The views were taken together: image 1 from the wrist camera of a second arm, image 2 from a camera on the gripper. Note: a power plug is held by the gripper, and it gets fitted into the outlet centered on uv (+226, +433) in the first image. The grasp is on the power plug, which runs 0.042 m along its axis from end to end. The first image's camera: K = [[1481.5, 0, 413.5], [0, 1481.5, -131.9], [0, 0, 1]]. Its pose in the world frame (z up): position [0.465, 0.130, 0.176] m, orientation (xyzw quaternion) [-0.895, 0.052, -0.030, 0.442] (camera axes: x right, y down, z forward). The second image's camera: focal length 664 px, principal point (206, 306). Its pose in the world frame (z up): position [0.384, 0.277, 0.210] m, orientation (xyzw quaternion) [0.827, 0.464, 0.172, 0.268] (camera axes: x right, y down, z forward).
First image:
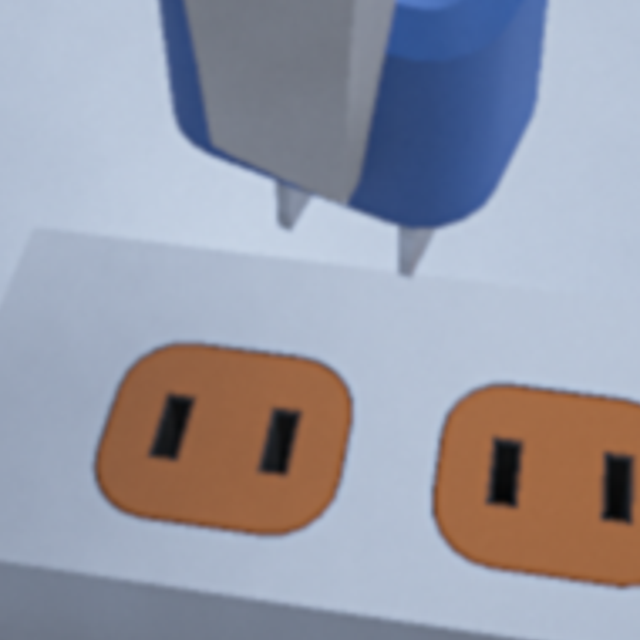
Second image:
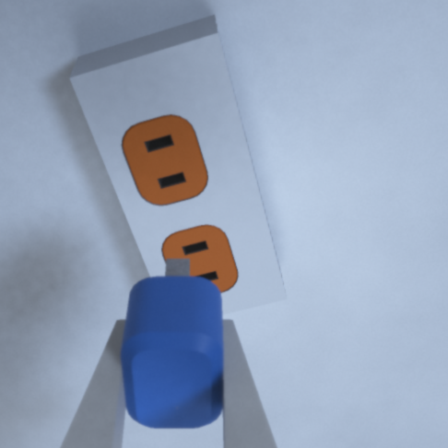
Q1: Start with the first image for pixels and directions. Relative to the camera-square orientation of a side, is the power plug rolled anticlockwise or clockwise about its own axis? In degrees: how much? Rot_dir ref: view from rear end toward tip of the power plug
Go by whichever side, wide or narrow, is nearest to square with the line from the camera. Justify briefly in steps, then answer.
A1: Across its tip, its midline runs from (292, 205) to (424, 255)
Square to the camera, that would run from (284, 231) to (430, 228)
So it's rolled about 26° clockwise
Final answer: Clockwise, 26 degrees
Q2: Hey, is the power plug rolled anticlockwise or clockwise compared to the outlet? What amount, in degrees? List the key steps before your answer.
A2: Across its tip, its midline runs from (292, 205) to (424, 255)
Matched to the outlet, that would run from (285, 220) to (429, 239)
So it's rolled about 16° clockwise
Final answer: Clockwise, 16 degrees
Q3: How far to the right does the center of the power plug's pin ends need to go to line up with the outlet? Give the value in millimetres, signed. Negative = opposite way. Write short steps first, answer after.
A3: Tip at (357, 230), outlet at (226, 433)
Gap along the axis ≈ 40.4 mm
Pushed straight in, it lands at (363, 459)
Its miss has a component of 134.9 px to the right
Scale that way ≈ 8.79 px/mm
Offset = 134.9 / 8.79 = 15.3 mm
Final answer: -15.3
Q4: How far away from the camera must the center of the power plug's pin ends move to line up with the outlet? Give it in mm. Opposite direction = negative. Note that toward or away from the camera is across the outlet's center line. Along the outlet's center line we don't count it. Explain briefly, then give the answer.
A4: The first image: tip at (357, 230), outlet at (226, 433)
The second image: tip at (178, 279), outlet at (165, 162)
Let g be the gap along the axis, d the offset away from the first image's camera, and s the offset to the right in the first image
s ≈ 15.3 mm
In the first image it looks 16.1 mm out along the axis: 0.53 g + 0.84 d - 0.07 s = 16.1
In the second image it looks 31.0 mm out along the axis: 0.42 g - 0.52 d + 0.74 s = 31.0
Solving: g = 40.5 mm, d = -5.1 mm
Final answer: 5.1
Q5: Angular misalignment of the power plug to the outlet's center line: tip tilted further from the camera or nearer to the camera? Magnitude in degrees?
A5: Further, 3 degrees
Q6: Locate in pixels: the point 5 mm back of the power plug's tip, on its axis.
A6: (357, 197)
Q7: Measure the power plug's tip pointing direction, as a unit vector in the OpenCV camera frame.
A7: [-0.02, 0.77, 0.64]
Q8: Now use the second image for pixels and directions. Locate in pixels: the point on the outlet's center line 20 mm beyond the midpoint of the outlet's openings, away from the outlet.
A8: (164, 192)
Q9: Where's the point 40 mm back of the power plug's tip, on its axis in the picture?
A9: (173, 384)
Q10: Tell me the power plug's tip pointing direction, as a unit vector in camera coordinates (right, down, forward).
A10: [0.00, -0.62, 0.78]
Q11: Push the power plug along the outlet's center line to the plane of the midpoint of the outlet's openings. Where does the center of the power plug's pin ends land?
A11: (178, 207)
